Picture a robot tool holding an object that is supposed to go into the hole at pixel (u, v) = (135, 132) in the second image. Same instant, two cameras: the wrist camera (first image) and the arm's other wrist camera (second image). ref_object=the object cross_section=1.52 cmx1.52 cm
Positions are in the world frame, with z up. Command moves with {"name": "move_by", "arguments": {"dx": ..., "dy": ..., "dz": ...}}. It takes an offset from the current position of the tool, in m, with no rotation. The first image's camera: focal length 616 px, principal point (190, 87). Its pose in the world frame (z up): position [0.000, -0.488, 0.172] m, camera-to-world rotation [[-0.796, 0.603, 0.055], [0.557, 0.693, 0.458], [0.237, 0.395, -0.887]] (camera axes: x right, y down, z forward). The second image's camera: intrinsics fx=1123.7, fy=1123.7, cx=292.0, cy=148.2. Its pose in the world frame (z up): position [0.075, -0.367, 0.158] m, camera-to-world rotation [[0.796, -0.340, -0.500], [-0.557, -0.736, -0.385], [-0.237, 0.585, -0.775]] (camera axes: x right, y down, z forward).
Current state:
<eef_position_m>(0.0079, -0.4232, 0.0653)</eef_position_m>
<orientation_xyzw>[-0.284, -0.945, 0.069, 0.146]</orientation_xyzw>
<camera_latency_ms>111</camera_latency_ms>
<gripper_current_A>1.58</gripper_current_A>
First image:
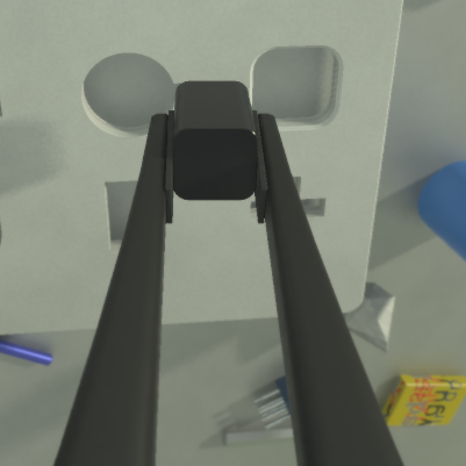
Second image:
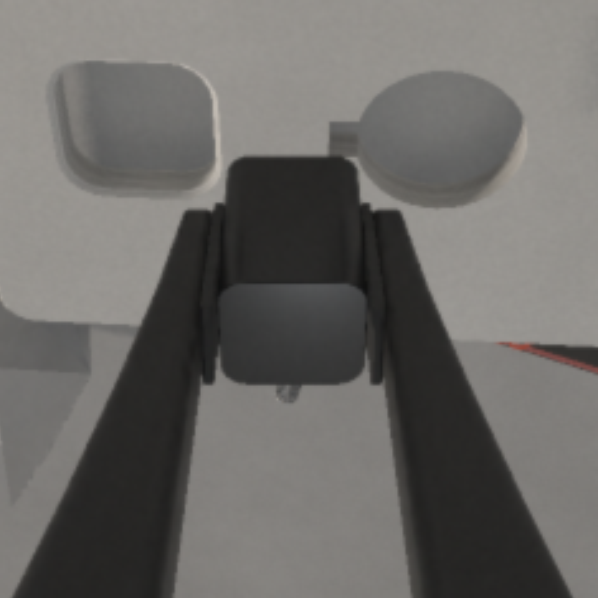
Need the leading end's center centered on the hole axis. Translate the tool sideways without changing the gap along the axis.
{"name": "move_by", "arguments": {"dx": -0.0165, "dy": 0.0124, "dz": 0.0035}}
